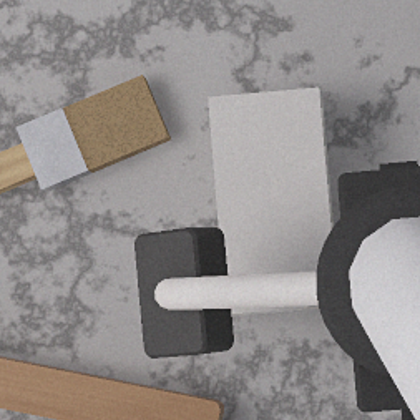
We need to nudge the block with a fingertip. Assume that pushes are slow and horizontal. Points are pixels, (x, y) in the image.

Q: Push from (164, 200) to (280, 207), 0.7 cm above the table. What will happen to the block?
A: It slides along with almost no turn.
